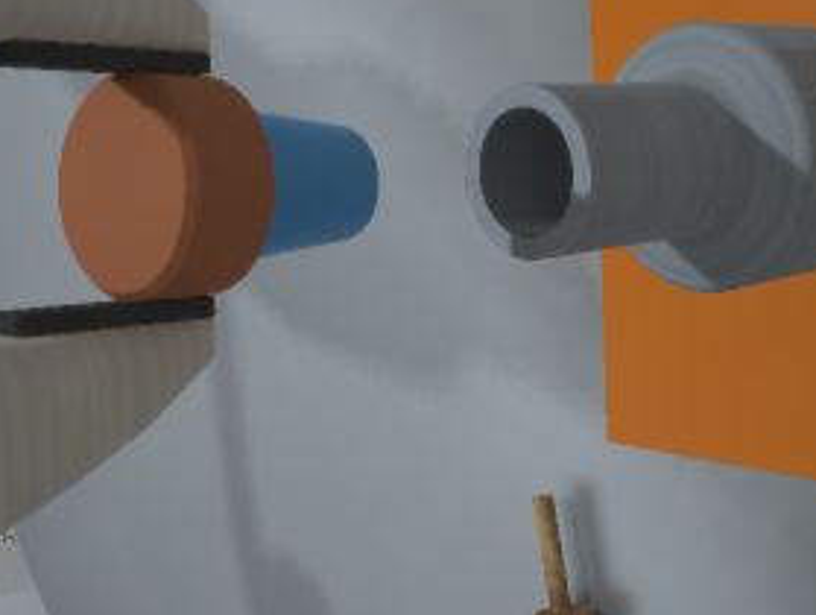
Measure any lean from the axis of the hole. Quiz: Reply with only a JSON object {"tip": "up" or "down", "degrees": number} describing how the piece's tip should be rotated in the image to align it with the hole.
{"tip": "up", "degrees": 3}

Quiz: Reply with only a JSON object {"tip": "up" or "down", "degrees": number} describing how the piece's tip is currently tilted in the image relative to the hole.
{"tip": "down", "degrees": 3}

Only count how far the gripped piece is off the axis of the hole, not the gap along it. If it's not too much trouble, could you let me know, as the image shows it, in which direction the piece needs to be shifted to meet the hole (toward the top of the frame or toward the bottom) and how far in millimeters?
Toward the bottom of the frame, 0.7 mm

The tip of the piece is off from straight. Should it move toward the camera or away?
toward

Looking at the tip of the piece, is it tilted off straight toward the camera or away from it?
Away

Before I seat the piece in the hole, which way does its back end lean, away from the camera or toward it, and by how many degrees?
Toward the camera, by 10 degrees.

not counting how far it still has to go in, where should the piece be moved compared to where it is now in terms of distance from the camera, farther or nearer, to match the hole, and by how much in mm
nearer, 5.9 mm
